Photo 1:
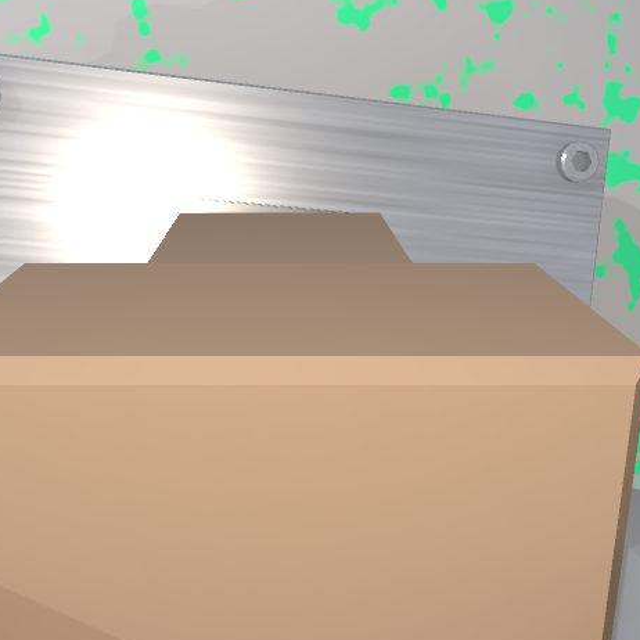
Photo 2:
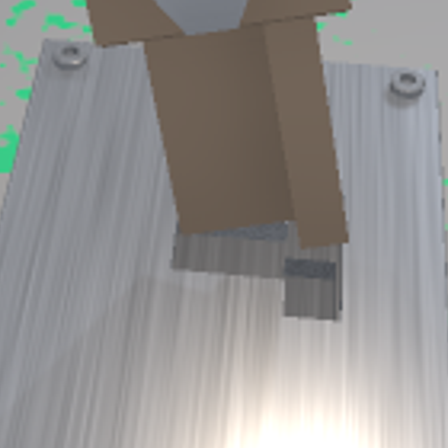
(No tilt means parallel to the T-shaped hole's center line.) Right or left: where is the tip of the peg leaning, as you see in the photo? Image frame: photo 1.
right
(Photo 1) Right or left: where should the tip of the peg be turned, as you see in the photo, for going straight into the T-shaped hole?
left
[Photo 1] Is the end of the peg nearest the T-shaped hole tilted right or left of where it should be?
right
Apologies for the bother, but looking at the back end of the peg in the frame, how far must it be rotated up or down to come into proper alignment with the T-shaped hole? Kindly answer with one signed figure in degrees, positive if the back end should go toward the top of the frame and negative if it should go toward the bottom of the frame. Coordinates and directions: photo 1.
+11°
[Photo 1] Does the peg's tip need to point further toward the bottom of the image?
Yes
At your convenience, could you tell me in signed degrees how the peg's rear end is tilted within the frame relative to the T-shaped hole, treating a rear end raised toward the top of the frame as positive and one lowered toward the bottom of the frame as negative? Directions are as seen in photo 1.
-11°
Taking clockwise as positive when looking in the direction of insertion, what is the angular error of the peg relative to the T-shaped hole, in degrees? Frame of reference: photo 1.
-6°
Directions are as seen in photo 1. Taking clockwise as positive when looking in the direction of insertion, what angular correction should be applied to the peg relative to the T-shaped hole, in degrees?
6°
